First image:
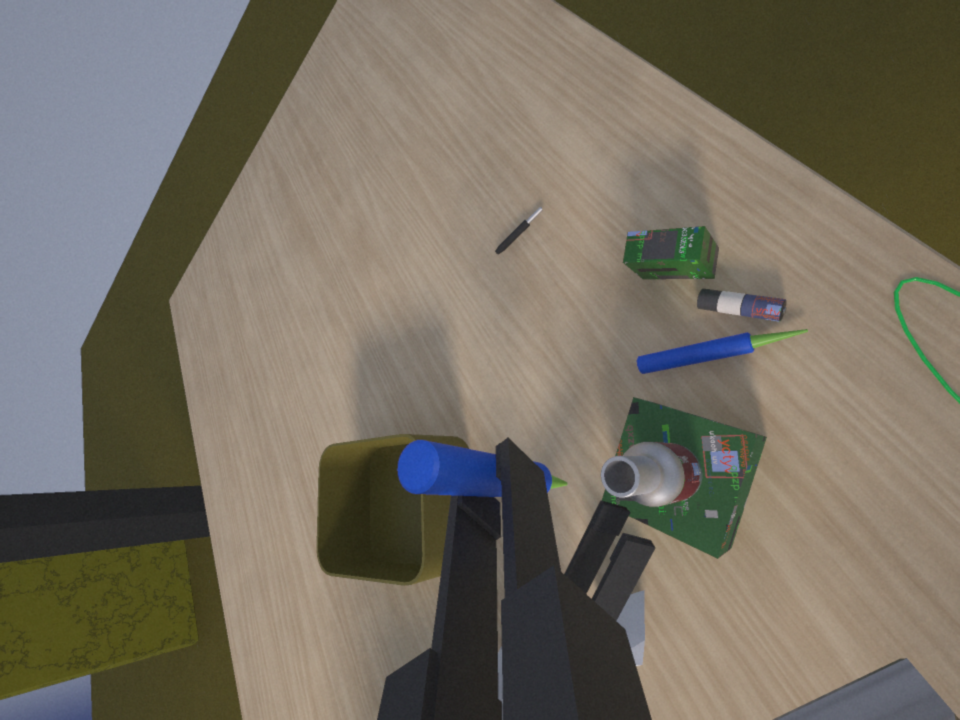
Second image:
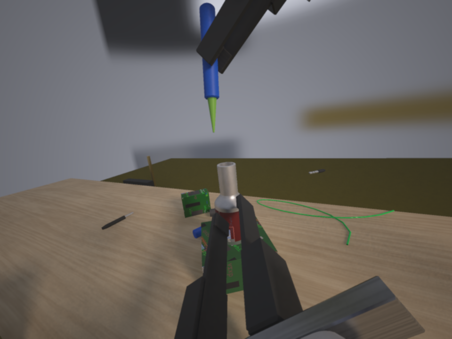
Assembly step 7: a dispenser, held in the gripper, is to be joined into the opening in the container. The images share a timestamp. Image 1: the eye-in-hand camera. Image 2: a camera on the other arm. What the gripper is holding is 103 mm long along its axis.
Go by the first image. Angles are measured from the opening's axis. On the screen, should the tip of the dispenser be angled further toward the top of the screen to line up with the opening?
Yes
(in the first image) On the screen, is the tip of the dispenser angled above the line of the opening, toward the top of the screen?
No
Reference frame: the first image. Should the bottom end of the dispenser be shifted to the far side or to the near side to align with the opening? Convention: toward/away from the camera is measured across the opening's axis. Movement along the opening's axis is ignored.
near side
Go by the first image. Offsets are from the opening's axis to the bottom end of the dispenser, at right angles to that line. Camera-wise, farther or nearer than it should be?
Farther
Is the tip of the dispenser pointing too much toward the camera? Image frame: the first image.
No
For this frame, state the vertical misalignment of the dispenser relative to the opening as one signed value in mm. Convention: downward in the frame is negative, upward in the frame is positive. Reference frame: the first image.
-0.8 mm
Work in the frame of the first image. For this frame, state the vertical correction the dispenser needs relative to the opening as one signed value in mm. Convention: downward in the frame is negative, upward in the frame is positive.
+0.8 mm
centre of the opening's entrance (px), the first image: (619, 476)
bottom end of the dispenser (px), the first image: (565, 483)
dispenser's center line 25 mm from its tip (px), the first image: (542, 480)
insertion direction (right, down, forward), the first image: [0.61, 0.16, 0.77]
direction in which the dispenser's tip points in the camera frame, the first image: [0.52, 0.26, 0.82]
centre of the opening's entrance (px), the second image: (226, 164)
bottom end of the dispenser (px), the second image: (213, 132)
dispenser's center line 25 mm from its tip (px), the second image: (212, 104)
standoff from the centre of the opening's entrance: 33.4 mm
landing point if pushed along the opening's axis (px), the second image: (217, 166)
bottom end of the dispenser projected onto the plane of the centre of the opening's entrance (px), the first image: (598, 480)
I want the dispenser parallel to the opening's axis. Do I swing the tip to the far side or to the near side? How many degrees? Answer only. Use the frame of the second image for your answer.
8 degrees to the far side
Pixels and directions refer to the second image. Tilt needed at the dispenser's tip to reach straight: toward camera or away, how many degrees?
Away, 8°
